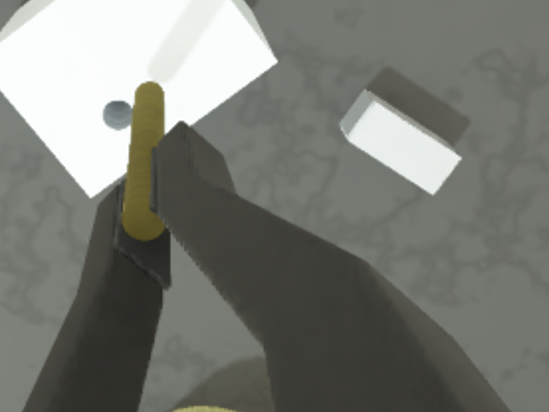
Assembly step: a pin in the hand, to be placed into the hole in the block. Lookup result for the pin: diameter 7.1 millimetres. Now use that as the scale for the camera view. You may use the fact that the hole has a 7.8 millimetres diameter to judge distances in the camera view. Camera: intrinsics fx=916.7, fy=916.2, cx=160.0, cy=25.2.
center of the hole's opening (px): (118, 115)
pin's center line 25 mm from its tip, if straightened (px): (148, 130)
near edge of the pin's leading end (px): (151, 81)

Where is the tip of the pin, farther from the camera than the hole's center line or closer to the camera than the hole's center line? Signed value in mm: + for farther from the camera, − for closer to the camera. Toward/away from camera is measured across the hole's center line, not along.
-8

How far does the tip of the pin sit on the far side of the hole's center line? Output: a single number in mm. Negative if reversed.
-8
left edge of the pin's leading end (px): (134, 94)

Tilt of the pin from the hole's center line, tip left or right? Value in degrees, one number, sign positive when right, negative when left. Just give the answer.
0

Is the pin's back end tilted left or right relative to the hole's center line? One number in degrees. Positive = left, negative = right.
0
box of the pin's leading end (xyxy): [134, 81, 164, 110]
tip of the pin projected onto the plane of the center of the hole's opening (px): (149, 87)
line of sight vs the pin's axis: 16°
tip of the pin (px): (149, 95)
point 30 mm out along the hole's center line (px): (111, 158)
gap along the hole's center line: 7 mm
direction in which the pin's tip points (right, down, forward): [0.00, -0.21, 0.98]
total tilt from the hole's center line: 0°
